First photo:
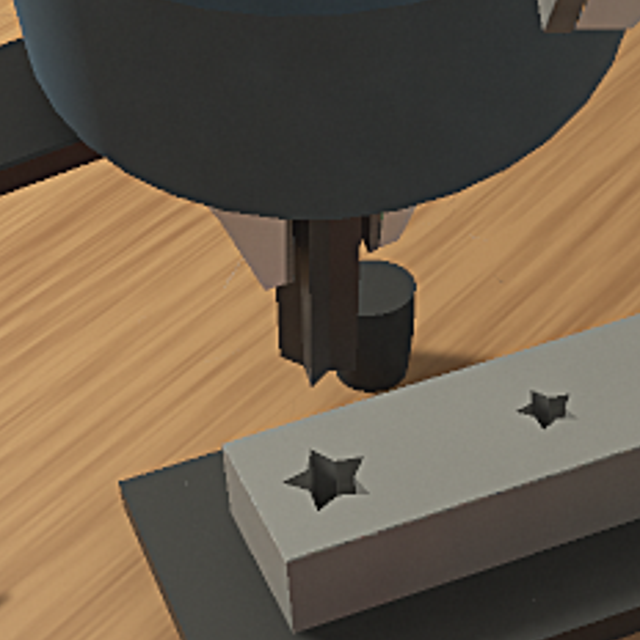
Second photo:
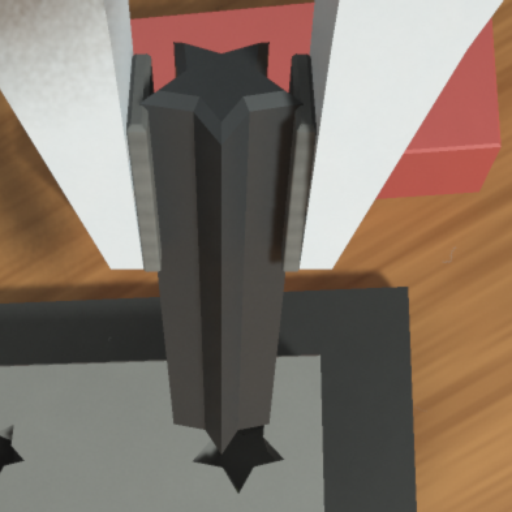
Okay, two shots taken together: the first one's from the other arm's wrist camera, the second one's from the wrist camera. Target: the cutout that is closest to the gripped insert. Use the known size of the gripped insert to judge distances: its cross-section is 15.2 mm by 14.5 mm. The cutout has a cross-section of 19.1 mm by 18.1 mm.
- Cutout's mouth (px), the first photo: (328, 478)
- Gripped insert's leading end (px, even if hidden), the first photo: (320, 355)
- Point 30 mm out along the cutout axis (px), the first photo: (321, 372)
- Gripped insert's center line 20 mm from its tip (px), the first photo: (319, 303)
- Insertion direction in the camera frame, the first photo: [0.15, 0.76, 0.64]
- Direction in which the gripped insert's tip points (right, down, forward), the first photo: [0.13, 0.47, 0.87]
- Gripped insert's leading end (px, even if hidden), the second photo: (221, 413)
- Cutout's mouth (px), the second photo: (237, 445)
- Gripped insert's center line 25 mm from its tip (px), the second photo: (221, 315)
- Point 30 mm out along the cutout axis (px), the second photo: (224, 419)
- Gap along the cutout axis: 35 mm
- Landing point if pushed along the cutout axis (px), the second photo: (237, 445)
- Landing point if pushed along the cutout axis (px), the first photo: (329, 478)

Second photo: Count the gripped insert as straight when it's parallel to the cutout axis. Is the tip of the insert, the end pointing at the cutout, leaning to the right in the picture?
No

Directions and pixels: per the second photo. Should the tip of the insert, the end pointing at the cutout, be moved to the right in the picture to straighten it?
Yes

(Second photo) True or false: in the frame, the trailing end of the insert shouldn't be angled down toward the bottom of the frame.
False

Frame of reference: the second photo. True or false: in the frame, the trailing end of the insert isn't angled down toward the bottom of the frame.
True

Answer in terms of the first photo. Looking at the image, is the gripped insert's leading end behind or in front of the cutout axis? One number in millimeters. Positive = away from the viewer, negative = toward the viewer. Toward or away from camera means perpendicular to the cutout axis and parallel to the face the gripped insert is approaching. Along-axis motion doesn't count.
0
